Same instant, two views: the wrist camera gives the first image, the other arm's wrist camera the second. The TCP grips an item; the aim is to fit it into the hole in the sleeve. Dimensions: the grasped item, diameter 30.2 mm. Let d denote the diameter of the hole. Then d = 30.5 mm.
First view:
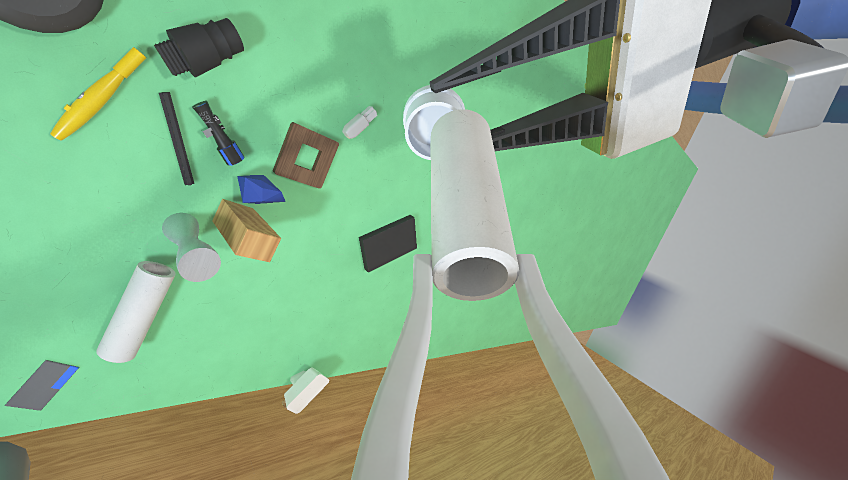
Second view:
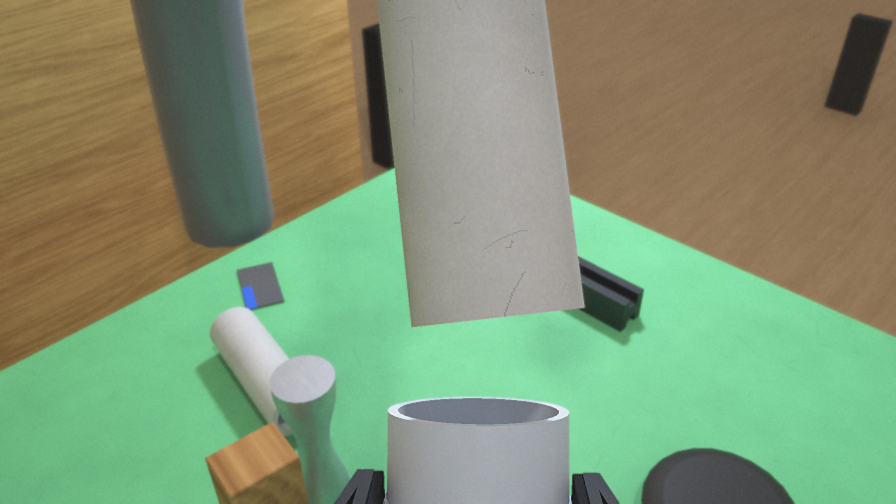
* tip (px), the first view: [460, 137]
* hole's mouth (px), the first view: [435, 132]
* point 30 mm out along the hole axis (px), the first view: [437, 158]
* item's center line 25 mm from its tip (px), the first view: [463, 166]
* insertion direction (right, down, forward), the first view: [0.00, -0.64, 0.77]
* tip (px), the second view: [497, 317]
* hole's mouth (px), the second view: [478, 409]
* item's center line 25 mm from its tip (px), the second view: [480, 176]
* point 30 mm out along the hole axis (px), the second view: [479, 251]
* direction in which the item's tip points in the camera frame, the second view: [0.11, 0.99, -0.10]
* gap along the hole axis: 17.9 mm
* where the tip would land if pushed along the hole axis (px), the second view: [496, 421]
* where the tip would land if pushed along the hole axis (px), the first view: [457, 122]

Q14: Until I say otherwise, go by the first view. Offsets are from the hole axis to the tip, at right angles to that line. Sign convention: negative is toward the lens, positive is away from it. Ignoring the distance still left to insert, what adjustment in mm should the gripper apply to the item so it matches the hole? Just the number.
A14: 3.6

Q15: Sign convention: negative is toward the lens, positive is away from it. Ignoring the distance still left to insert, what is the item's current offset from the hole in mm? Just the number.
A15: -3.6

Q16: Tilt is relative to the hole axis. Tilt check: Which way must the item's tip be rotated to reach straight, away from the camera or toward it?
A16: The tip must be rotated 7° away from the camera.

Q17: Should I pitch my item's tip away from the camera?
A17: Yes.

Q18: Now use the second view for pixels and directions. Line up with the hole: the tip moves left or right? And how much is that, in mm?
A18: 3.4 mm left

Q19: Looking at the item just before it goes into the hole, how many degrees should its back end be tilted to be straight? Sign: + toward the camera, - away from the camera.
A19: +2°
